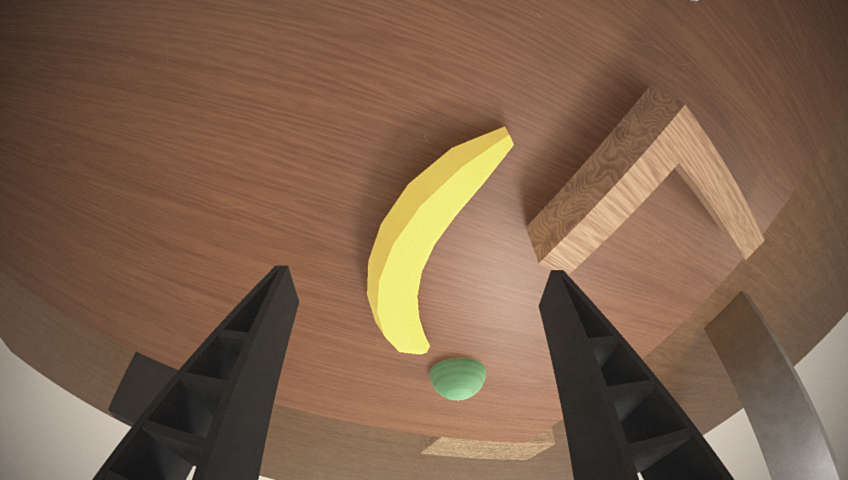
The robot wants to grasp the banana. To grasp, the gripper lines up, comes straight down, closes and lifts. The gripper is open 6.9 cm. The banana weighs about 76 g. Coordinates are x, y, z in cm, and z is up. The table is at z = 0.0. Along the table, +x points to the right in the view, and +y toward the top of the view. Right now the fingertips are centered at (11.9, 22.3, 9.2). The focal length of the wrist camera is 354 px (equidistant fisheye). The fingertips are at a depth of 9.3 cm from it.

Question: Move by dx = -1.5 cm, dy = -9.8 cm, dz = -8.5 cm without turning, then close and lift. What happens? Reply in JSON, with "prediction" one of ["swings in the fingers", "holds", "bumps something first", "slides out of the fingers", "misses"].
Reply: {"prediction": "holds"}

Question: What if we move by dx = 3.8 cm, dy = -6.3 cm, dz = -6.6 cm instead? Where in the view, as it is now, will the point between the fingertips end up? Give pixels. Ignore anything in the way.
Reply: (493, 282)

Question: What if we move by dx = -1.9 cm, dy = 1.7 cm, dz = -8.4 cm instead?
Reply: (379, 122)

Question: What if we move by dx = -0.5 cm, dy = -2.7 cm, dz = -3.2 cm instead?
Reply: (408, 278)

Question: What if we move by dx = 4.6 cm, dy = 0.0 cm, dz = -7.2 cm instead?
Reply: (525, 169)

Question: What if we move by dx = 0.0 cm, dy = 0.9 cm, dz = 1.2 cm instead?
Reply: (418, 299)

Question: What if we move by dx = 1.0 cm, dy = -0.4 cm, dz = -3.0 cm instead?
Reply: (448, 232)

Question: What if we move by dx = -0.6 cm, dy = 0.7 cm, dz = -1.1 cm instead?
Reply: (398, 240)

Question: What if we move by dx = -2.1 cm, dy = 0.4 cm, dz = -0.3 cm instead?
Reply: (339, 268)
